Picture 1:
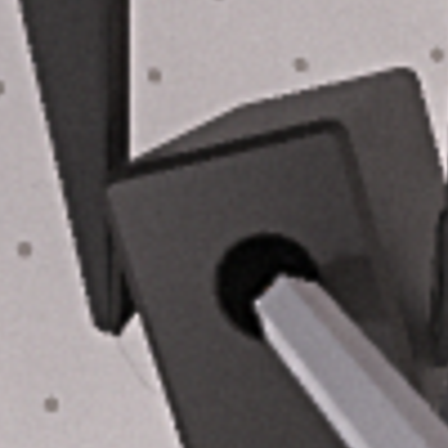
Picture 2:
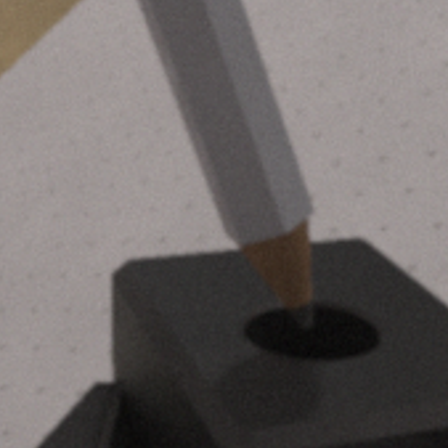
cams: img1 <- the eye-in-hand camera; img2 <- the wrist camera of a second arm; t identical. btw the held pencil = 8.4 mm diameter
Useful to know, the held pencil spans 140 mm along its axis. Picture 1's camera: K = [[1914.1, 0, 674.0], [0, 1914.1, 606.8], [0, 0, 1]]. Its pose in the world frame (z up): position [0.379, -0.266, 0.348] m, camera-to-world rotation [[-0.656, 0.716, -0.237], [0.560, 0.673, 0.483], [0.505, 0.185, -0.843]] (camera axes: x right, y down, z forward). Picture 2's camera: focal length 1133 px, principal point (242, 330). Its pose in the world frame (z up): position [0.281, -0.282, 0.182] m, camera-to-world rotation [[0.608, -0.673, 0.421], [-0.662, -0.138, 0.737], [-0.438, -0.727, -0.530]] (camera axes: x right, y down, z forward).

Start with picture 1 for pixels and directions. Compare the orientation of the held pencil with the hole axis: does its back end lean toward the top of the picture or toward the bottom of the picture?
down
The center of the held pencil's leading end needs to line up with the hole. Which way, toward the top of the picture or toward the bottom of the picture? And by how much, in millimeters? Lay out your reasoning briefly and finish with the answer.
Leading end at (273, 287), hole at (269, 288)
Gap along the axis ≈ 0.3 mm
Pushed straight in, it lands at (273, 287)
Its miss has a component of 0.8 px toward the top of the picture
Scale that way ≈ 8.36 px/mm
Offset = 0.8 / 8.36 = 0.1 mm
Final answer: 0.1 mm down
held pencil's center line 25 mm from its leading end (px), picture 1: (320, 345)
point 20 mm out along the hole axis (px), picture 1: (237, 321)
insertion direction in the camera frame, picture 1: [-0.02, -0.34, 0.94]
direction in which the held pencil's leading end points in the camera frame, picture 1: [-0.38, -0.39, 0.84]
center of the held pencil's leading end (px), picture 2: (307, 326)
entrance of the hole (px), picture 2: (312, 328)
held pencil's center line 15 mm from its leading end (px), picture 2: (253, 177)
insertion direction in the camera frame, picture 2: [-0.04, 0.90, 0.42]
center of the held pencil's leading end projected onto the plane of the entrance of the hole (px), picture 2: (306, 329)
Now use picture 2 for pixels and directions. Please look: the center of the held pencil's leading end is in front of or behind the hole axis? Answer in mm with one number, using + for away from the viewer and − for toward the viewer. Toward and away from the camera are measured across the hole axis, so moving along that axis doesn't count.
-0.2
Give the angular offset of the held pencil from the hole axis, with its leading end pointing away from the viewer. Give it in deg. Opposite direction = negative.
0
